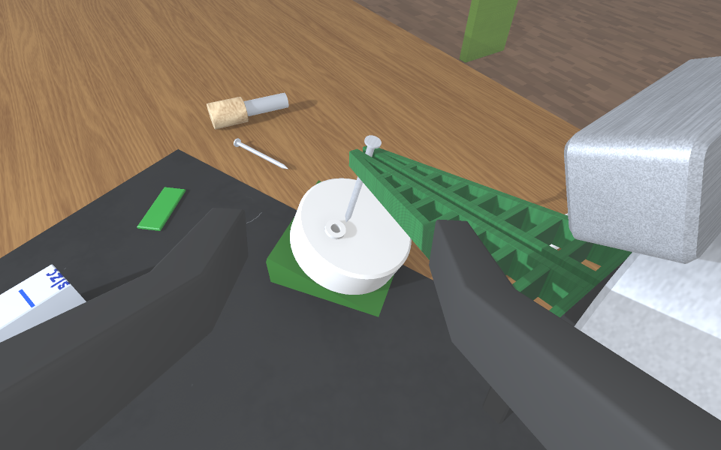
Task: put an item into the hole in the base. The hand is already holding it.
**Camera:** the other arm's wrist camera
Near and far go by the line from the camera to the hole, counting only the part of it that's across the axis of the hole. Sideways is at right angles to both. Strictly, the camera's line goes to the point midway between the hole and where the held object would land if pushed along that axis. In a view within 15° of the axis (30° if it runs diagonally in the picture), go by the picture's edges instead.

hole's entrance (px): (335,228)
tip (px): (346,221)
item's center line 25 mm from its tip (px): (355,193)
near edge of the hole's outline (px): (333,232)
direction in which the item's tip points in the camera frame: [-0.23, 0.60, 0.77]
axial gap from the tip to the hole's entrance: 13.1 mm
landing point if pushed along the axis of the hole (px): (339,234)

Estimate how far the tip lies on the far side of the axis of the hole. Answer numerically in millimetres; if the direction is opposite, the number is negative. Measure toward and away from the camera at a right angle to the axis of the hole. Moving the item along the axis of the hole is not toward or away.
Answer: -2.5

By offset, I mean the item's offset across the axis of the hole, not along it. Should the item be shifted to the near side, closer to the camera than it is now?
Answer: No

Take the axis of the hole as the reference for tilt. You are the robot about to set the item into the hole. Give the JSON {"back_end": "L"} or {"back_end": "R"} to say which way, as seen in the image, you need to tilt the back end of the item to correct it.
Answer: {"back_end": "R"}
